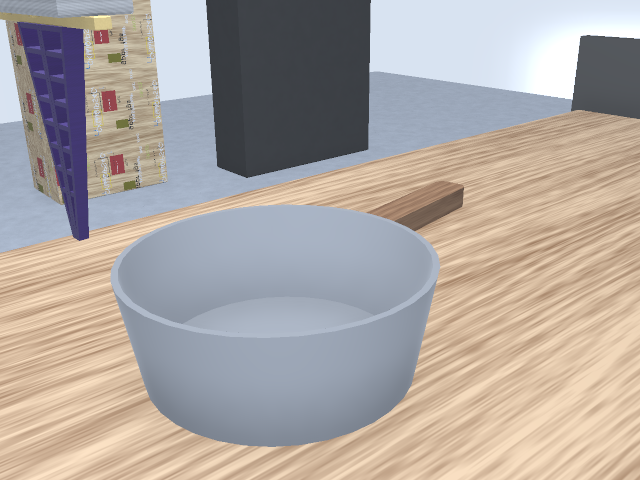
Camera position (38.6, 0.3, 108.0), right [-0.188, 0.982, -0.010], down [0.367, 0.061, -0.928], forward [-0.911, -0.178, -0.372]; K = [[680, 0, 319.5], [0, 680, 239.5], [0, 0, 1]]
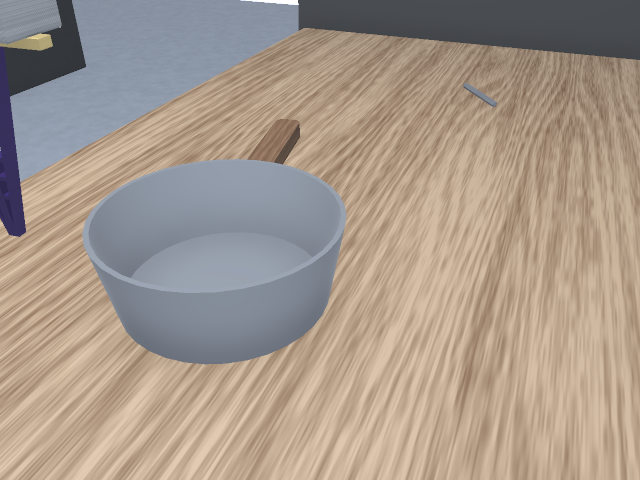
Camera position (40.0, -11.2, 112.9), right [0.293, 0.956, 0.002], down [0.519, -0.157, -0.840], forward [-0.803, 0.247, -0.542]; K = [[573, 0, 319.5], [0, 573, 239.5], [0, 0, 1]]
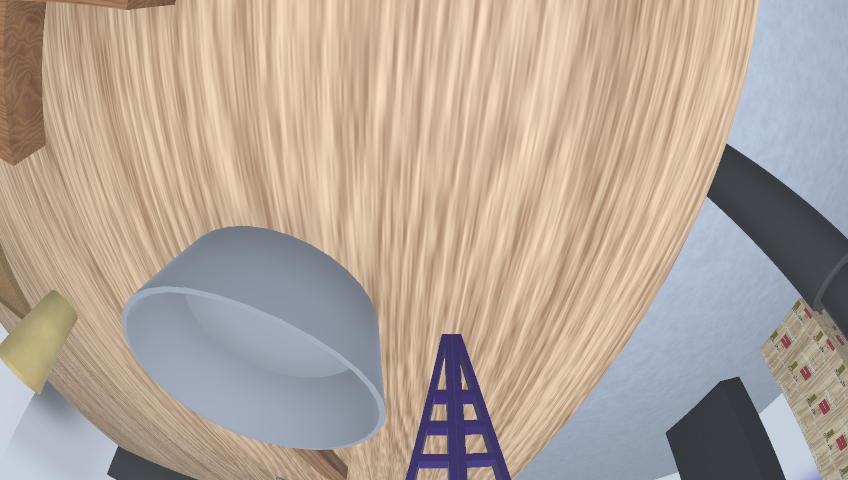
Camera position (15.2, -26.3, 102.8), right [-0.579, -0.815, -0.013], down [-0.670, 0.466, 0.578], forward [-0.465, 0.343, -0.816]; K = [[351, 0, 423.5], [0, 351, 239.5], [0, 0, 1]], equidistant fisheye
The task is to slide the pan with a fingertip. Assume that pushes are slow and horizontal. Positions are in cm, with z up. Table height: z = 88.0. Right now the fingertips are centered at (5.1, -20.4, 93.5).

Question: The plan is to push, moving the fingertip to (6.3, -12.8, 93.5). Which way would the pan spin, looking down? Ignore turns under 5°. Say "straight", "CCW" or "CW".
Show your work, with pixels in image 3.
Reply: The push goes from (451, 338) to (310, 374).
In image 3, it goes mostly left.
The center of mass is at (266, 345). Projected to the push's height, it's at (250, 388).
The push's line passes through the center of mass.
Pushing left, through the center of mass, slides it with almost no turn.
Answer: straight

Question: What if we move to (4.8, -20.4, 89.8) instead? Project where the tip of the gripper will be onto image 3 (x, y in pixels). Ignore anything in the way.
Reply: (451, 284)

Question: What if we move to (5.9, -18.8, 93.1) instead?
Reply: (408, 334)

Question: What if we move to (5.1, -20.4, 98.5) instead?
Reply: (456, 450)

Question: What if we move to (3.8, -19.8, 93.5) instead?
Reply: (454, 357)

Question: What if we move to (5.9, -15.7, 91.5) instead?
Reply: (360, 330)

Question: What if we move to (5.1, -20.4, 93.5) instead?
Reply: (451, 338)

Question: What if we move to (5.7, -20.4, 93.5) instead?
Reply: (443, 330)

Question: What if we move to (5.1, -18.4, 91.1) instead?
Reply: (414, 314)
